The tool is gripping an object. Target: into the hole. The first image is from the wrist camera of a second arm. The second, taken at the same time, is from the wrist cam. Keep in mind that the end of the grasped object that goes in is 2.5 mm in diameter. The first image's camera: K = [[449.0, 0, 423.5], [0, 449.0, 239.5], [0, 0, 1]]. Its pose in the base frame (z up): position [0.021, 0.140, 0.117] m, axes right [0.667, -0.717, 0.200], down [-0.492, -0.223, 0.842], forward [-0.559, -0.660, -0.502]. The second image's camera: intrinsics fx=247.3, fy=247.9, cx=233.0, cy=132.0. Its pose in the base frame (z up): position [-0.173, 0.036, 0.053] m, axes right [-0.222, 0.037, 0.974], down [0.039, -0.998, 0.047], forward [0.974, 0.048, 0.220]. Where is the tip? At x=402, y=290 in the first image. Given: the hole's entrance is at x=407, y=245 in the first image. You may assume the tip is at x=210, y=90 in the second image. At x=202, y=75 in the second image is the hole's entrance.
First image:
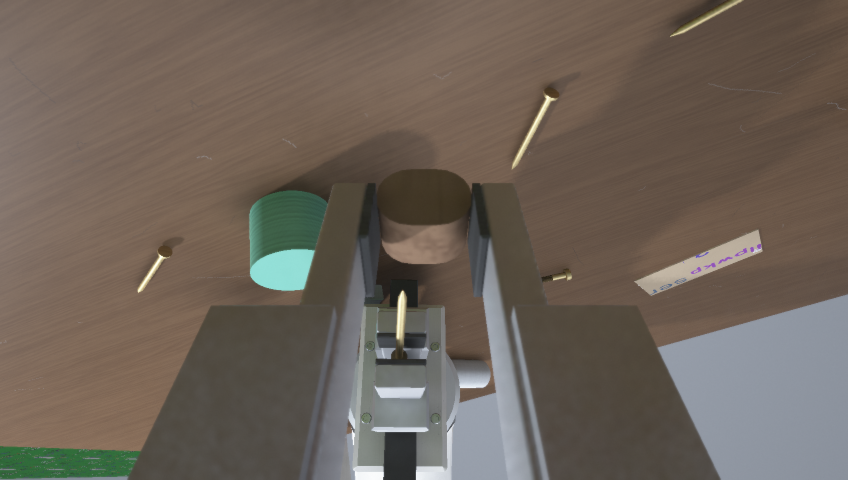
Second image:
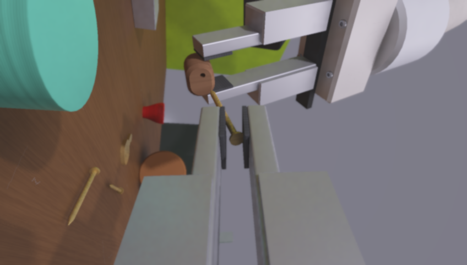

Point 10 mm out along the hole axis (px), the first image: x=408, y=267
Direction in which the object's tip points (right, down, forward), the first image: [0.07, -0.65, -0.75]
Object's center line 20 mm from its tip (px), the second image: x=222, y=111
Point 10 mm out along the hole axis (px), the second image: x=205, y=84
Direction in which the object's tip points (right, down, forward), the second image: [-0.31, -0.57, 0.76]
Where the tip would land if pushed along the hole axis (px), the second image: x=205, y=72
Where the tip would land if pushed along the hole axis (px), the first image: x=399, y=250
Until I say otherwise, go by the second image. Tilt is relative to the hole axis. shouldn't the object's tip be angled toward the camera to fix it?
yes
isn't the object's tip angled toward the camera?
no
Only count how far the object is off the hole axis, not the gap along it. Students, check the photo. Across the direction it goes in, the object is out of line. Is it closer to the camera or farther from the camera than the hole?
Closer
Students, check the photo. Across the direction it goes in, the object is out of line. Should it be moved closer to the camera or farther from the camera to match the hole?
Farther
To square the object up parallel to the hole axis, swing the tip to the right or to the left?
Right
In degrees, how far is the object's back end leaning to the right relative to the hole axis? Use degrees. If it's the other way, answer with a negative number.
6
